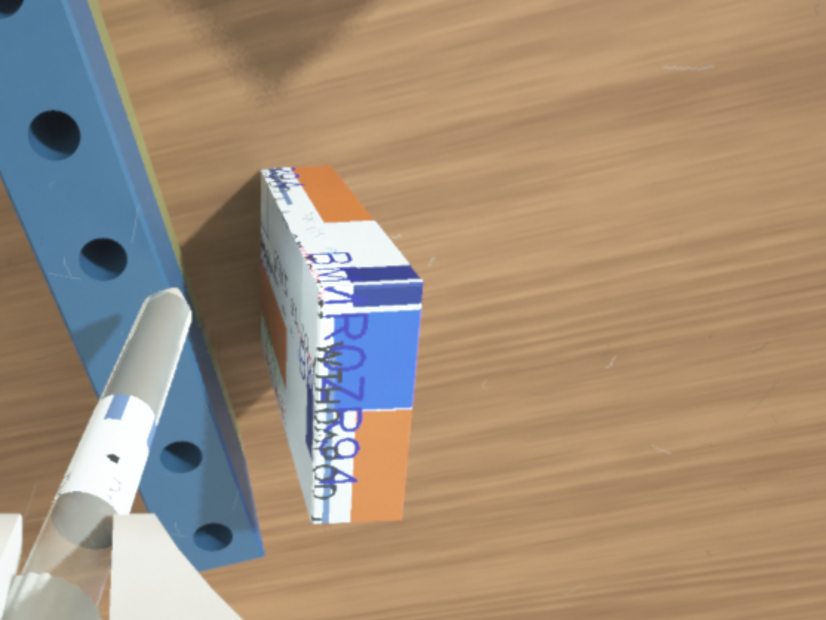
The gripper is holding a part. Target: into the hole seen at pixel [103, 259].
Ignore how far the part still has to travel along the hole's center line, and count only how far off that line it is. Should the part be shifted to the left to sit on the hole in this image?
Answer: Yes
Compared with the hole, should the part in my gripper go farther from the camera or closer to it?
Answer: It should go closer to the camera.
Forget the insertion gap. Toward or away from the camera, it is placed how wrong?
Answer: Too far away from the camera
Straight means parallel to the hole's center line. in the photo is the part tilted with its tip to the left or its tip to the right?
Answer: right
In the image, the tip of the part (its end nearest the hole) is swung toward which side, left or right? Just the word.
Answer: right
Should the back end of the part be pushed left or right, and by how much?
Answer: Right, 14°
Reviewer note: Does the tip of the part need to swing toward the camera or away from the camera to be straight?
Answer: The tip needs to swing 2° toward the camera.
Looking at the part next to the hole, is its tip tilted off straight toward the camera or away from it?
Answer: Its tip is tilted off away from the camera.
